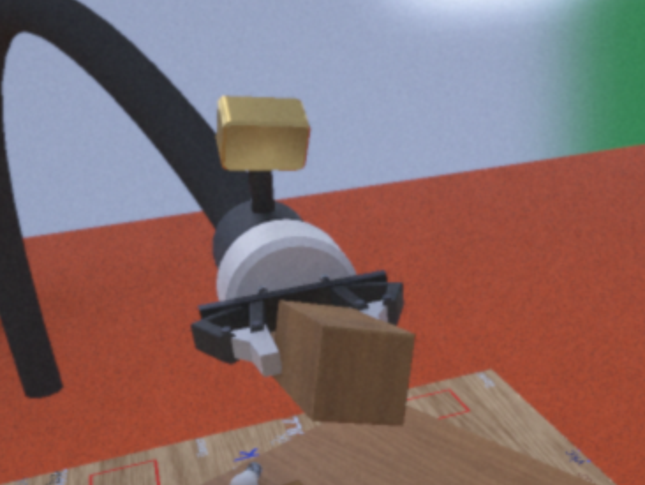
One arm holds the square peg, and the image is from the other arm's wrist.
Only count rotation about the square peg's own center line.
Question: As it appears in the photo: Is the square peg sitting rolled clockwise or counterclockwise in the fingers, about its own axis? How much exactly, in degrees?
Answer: Clockwise, 17°
